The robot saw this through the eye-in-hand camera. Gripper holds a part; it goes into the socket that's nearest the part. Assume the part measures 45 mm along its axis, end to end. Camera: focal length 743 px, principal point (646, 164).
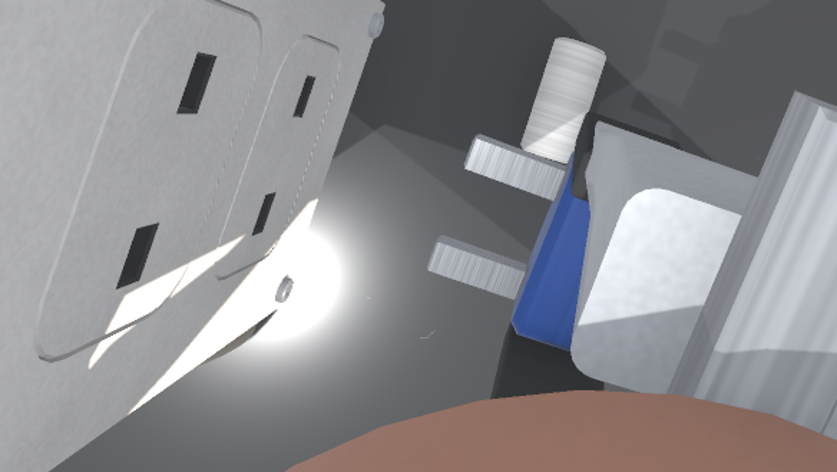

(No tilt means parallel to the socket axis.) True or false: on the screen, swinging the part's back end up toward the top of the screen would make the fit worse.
False
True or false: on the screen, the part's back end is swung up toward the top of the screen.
False
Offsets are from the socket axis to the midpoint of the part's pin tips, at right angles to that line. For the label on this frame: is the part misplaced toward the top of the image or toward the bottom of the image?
Top
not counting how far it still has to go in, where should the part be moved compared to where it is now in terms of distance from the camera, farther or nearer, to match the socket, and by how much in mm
nearer, 6.5 mm
